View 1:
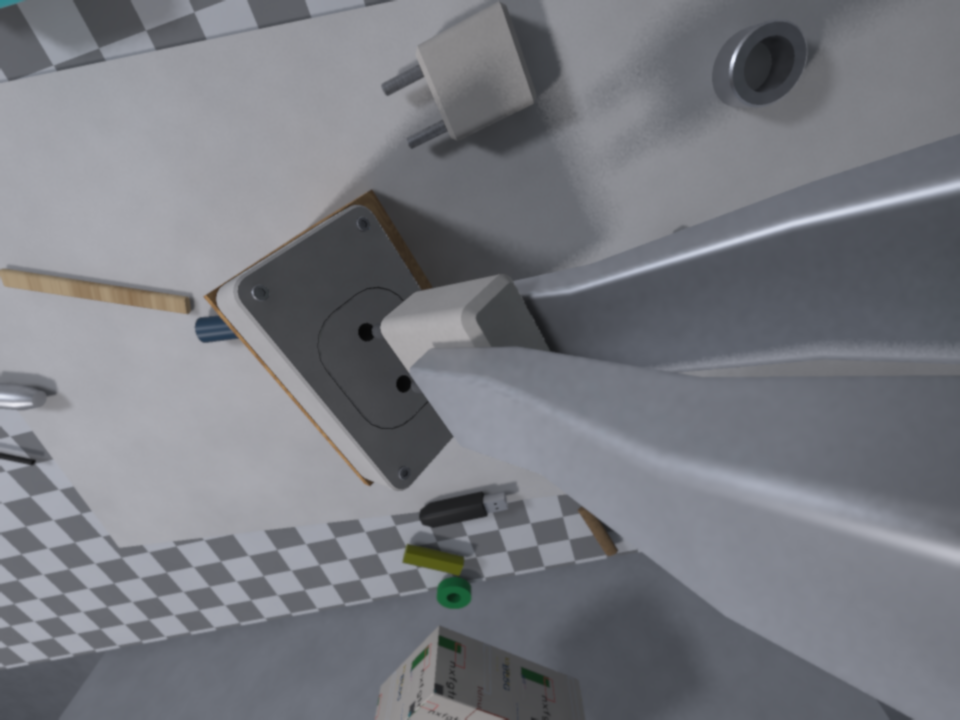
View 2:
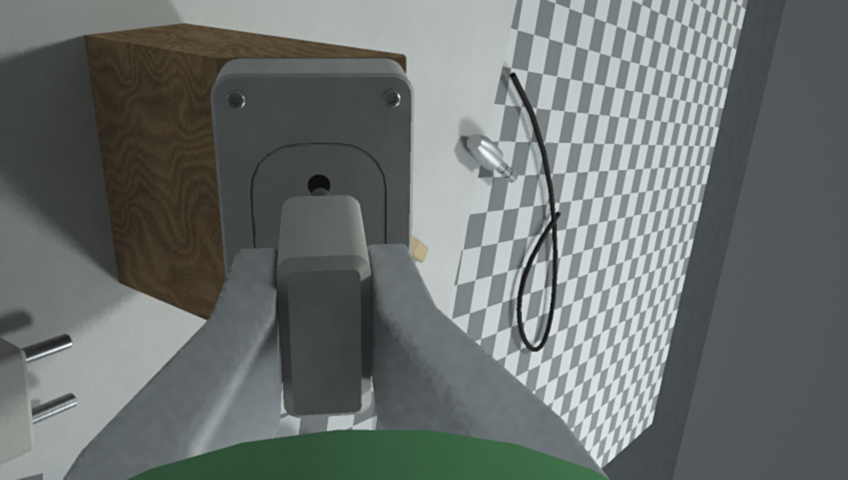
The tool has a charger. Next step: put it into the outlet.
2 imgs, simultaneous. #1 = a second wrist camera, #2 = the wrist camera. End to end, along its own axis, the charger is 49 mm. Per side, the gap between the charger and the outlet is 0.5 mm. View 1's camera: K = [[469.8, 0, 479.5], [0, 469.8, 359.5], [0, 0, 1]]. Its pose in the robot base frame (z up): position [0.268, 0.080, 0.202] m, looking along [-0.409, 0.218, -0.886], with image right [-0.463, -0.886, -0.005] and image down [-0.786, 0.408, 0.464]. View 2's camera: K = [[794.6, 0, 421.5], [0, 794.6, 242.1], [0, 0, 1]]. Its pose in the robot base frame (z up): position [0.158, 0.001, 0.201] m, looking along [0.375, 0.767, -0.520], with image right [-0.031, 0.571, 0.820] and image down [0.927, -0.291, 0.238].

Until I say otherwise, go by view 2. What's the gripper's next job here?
It's lined up and straight, so push it straight in.
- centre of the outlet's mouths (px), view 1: (385, 358)
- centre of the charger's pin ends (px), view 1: (398, 359)
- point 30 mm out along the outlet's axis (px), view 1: (447, 358)
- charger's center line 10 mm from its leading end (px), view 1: (418, 358)
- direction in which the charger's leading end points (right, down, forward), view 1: [-0.64, 0.00, 0.77]
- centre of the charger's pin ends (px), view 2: (321, 235)
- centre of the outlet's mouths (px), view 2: (320, 223)
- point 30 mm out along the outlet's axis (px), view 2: (322, 277)
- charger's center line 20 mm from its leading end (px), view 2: (323, 272)
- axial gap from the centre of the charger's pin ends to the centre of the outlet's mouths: 7 mm
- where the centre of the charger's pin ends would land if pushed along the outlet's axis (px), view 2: (321, 223)
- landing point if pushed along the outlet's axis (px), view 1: (385, 359)

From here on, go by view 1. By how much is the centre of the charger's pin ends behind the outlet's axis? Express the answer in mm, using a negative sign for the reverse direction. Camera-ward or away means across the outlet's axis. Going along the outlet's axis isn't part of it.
0

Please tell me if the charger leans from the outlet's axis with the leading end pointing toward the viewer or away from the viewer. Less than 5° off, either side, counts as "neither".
neither
